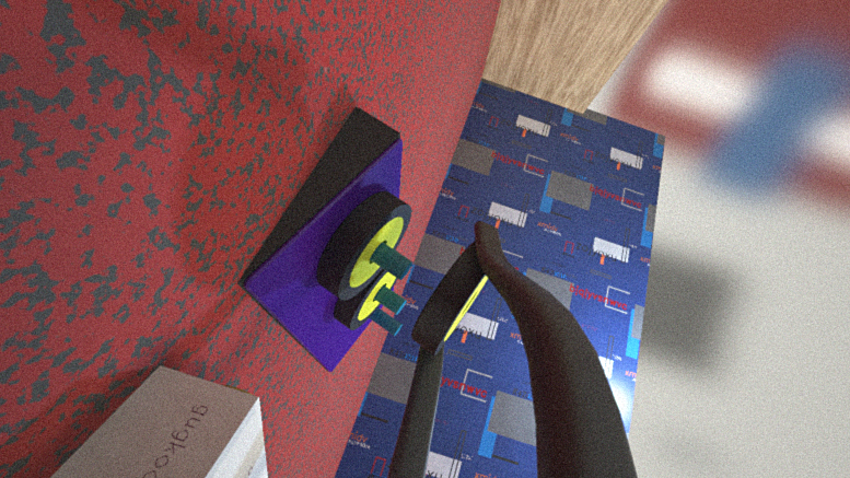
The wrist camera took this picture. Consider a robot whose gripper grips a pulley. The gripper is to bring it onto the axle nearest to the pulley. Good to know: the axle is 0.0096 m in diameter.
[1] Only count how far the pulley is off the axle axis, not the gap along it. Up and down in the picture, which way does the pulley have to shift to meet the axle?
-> Down

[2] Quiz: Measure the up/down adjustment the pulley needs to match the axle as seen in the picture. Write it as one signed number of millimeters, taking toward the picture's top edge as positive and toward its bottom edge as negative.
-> -3.9 mm

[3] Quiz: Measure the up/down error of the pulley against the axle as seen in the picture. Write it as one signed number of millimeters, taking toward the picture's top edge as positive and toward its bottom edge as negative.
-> +3.9 mm

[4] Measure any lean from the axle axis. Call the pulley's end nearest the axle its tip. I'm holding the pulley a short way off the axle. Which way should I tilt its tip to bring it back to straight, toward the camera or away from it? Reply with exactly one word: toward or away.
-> toward

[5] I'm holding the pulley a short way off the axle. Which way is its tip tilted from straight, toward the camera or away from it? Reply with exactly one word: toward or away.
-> away
